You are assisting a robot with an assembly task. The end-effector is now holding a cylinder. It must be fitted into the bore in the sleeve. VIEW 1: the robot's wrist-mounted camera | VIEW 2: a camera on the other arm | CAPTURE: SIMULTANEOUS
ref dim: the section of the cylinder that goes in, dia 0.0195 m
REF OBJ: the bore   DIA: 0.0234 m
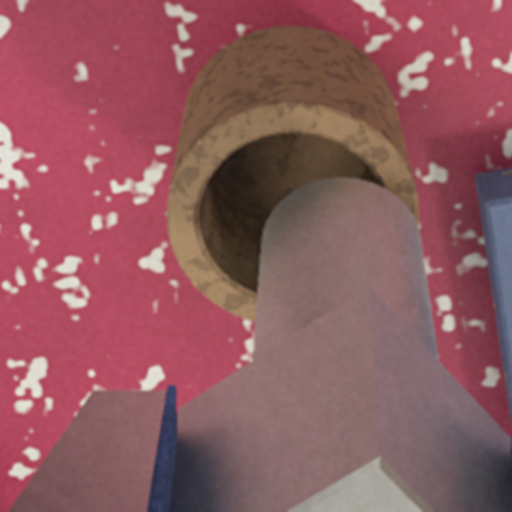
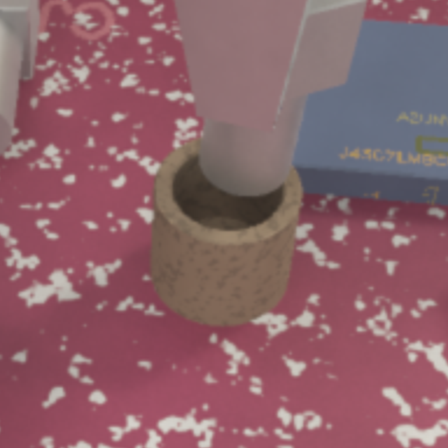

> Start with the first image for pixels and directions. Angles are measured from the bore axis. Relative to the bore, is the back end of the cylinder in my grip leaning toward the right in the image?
No
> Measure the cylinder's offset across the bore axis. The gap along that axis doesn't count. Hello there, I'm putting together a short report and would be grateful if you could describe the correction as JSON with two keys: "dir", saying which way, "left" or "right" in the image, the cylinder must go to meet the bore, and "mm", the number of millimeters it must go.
{"dir": "left", "mm": 6}
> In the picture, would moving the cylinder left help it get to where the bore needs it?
Yes
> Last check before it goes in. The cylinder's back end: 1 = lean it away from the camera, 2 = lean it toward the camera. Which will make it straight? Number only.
2
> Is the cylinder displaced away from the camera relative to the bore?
Yes
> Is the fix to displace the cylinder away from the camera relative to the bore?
No
